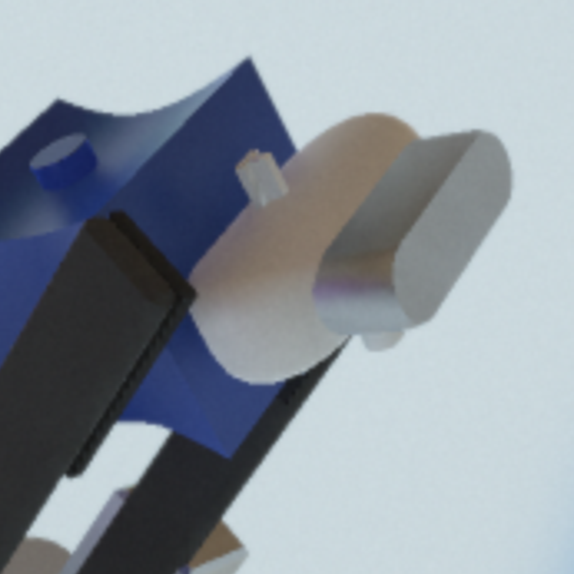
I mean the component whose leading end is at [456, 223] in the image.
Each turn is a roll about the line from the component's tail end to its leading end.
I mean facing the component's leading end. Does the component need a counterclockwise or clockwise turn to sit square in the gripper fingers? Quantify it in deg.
clockwise, 28°

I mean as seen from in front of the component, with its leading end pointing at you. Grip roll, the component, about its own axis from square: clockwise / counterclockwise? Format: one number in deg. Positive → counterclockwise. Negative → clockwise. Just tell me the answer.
28
